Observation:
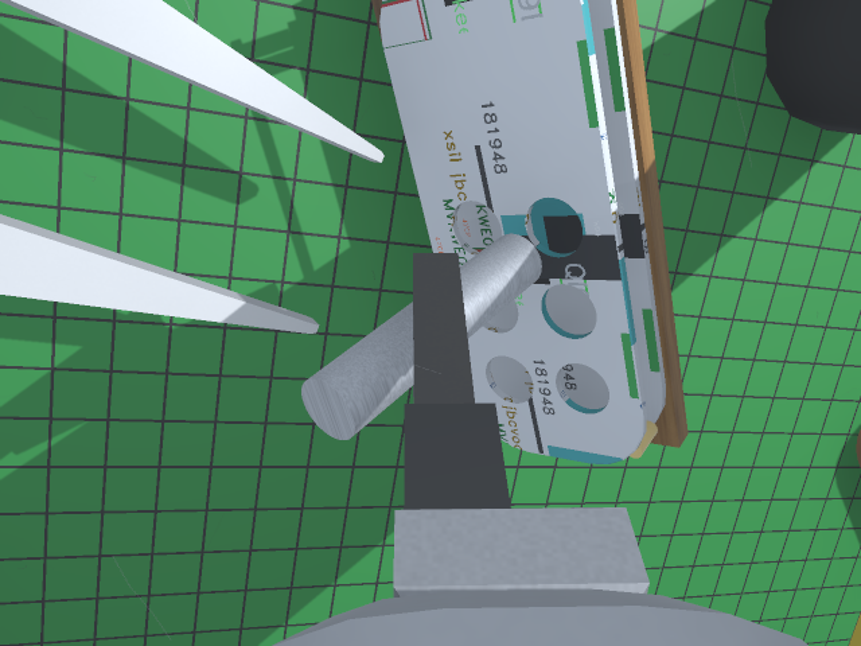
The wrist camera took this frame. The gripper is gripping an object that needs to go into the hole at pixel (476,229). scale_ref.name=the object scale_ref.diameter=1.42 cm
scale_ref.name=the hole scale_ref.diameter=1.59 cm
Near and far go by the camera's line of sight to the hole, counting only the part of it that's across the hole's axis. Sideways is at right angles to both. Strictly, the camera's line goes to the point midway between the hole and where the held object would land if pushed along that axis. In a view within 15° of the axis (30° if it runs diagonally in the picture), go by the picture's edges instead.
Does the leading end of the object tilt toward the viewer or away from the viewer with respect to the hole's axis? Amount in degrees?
4 degrees toward
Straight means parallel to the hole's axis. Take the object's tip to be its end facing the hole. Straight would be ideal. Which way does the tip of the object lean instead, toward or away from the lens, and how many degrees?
Toward the lens, 4°
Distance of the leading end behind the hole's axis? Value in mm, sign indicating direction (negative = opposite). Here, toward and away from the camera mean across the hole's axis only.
-11.0
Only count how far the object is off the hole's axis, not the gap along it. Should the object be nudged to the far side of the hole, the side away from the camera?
Yes
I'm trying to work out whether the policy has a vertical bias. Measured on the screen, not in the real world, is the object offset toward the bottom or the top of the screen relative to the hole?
Bottom
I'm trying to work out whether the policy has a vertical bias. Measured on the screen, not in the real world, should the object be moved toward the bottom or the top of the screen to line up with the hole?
Top
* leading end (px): (517,259)
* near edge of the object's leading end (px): (535,247)
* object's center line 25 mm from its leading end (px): (459,305)
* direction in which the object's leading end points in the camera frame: [0.61, -0.48, 0.64]
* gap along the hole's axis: 7.5 mm
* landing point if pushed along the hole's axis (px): (531,248)
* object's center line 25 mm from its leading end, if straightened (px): (463,302)
